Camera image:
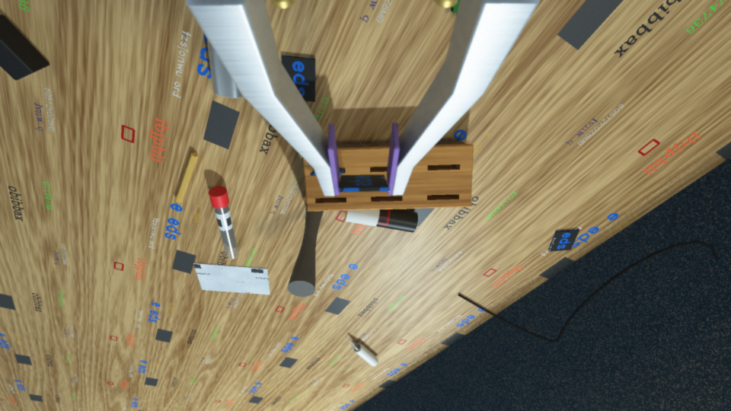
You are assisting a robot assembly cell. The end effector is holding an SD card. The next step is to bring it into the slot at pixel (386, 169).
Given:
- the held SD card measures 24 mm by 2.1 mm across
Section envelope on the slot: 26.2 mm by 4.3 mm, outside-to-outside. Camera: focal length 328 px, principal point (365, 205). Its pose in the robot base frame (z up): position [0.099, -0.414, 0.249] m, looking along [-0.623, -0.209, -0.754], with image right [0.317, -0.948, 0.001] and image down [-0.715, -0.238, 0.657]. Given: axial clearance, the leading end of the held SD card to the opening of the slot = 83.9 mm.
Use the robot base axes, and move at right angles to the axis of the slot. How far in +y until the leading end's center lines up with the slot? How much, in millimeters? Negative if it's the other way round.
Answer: -18.1

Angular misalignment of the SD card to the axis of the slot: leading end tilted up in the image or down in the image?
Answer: up

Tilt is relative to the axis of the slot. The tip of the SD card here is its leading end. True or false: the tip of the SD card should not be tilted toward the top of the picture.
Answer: True

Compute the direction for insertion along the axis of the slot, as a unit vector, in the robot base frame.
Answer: [-0.44, -0.16, -0.88]

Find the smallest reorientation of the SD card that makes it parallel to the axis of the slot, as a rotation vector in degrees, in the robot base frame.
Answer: [-3, 2, 1]

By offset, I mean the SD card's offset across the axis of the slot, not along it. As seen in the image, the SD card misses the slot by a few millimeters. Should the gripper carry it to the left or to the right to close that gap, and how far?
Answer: To the right, 17.4 mm

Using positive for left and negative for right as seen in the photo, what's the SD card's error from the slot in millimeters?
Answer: +17.4 mm

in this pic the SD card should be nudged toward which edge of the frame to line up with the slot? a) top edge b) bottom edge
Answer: b

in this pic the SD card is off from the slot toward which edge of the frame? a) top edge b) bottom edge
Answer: a
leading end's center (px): (362, 176)
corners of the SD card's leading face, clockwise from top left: (340, 175), (383, 174), (383, 178), (341, 178)
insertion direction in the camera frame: [0.01, -0.23, 0.97]
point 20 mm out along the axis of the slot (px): (387, 172)
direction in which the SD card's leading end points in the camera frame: [-0.04, -0.27, 0.96]
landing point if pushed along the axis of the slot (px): (364, 161)
